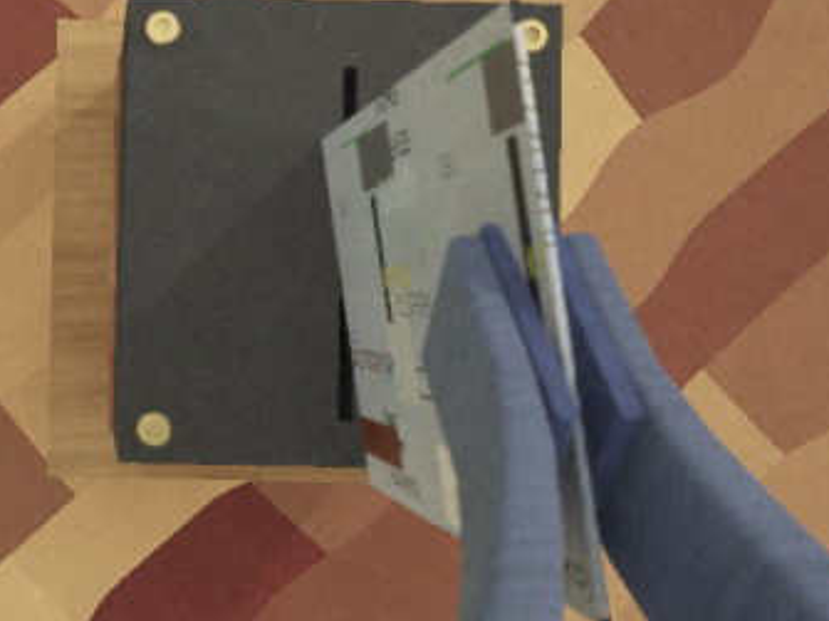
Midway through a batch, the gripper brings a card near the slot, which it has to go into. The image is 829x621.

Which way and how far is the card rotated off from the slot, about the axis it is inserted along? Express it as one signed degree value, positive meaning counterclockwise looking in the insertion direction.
+8.8°
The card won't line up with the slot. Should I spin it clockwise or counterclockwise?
Spin it 8.8° clockwise.
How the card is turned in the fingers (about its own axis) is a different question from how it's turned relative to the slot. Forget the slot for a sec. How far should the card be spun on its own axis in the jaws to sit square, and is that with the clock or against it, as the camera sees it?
6.4 degrees with the clock
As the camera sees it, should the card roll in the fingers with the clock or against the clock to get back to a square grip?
with the clock
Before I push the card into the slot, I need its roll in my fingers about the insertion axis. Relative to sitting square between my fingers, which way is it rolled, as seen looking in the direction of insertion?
Counterclockwise
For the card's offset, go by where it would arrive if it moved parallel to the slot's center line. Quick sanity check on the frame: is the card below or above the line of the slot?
Below
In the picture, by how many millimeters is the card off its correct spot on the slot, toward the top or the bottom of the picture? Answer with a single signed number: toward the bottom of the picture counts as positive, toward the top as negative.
+10.5 mm
